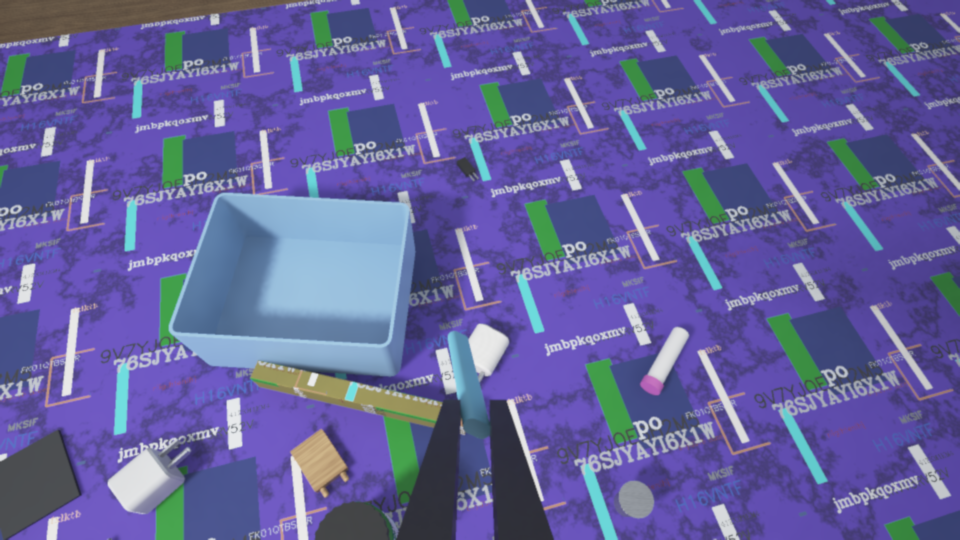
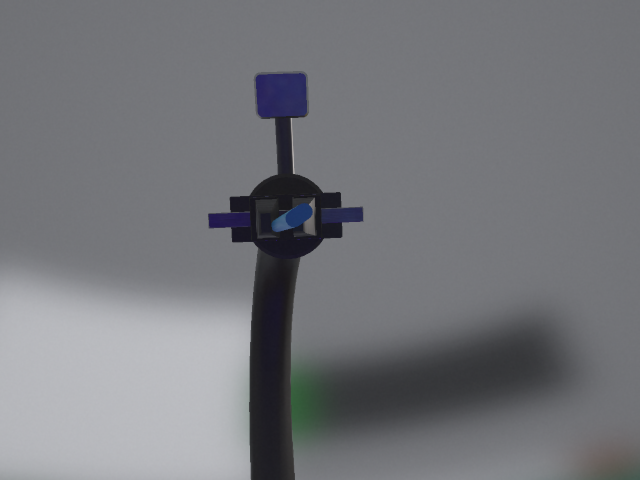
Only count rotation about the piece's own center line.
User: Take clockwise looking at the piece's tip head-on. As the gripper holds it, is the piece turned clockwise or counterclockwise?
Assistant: Counterclockwise
